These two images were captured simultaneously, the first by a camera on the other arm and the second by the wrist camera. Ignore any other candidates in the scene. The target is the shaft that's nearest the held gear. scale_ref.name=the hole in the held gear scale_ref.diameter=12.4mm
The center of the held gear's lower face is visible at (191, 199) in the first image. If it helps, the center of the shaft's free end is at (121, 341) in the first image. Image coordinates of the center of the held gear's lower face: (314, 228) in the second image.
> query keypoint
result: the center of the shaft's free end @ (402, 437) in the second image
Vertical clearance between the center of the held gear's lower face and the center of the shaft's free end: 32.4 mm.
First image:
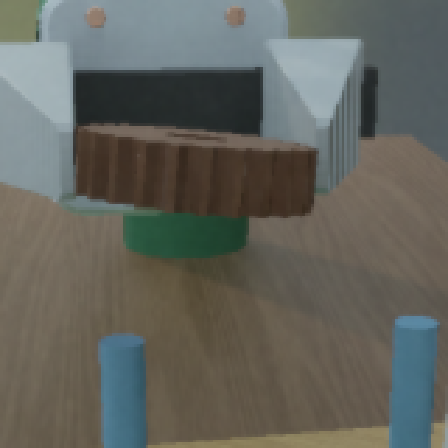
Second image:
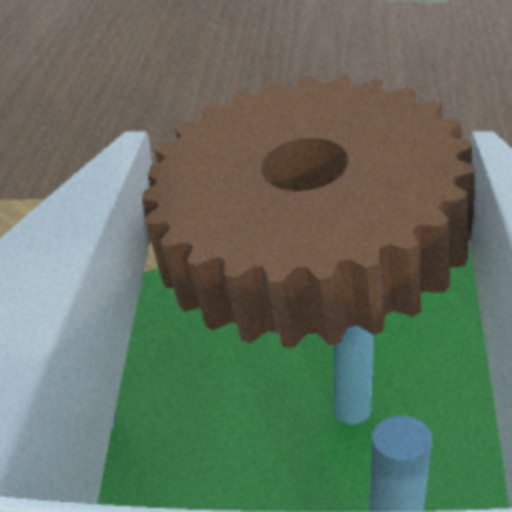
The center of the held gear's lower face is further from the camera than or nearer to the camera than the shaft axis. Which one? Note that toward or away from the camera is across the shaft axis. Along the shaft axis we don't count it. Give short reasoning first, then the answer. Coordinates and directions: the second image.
The second image: lower end at (314, 228), shaft at (402, 437)
The first image: lower end at (191, 199), shaft at (121, 341)
Let g be the gap along the axis, d the offset away from the second image's camera, and s the offset to the right in the second image
s ≈ -14.5 mm
In the second image it looks 29.5 mm out along the axis: 0.66 g + 0.75 d + 0.05 s = 29.5
In the first image it looks 27.1 mm out along the axis: 0.95 g - 0.31 d + 0.01 s = 27.1
Solving: g = 32.5 mm, d = 11.7 mm
Answer: further
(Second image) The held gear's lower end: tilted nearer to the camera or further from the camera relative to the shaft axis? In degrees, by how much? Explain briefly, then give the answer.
If it were straight, the held gear would be seen about 54° from end-on
It's seen about 50° from end-on
Its top leans 54 - 50 = 4° nearer to the camera, so its lower end points further from the camera
Answer: further, 4°
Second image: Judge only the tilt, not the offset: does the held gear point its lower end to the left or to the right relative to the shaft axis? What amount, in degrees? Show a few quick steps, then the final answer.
Lower end at (314, 228)
10 mm back along its center line: (306, 175)
If it were straight, that would be at (313, 171)
The difference has a component of 7.0 px to the left
At about 7.05 px/mm, that's 7.0 / 7.05 = 1.0 mm
Its top leans asin(1.0 / 10) = 6° that way, so its lower end points to the right
Answer: right, 6°
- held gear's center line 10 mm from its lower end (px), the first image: (195, 147)
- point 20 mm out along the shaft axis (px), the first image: (119, 248)
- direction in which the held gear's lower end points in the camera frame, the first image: [-0.09, 0.97, 0.23]
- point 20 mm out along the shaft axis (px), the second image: (409, 347)
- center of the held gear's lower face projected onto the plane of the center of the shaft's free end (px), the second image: (315, 383)
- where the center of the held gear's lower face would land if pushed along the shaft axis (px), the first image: (192, 357)
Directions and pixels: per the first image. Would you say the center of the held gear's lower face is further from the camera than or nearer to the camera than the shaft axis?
nearer
